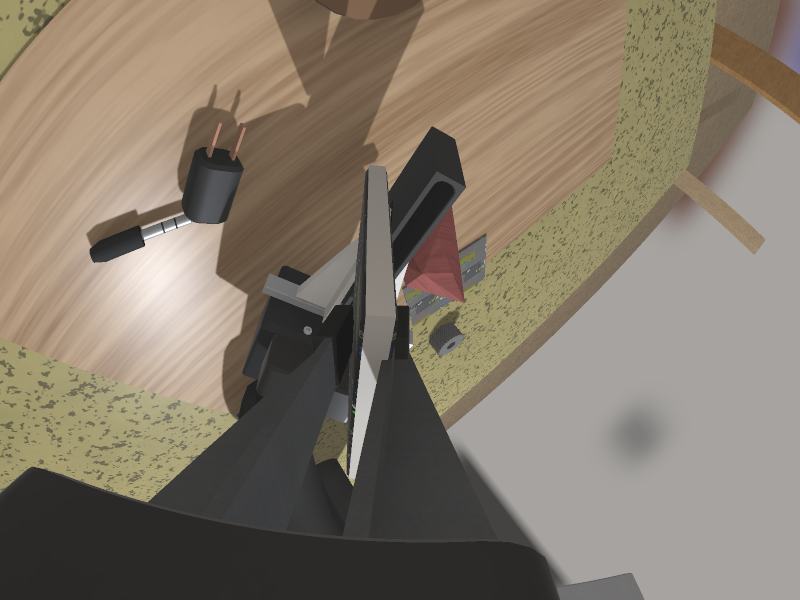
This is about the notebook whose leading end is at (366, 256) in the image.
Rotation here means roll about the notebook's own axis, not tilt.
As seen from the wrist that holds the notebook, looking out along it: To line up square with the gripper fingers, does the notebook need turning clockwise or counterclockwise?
Counterclockwise
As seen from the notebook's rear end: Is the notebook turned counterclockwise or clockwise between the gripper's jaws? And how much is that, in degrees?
Clockwise, 9°
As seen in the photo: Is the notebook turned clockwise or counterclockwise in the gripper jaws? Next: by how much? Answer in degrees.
Clockwise, 9°
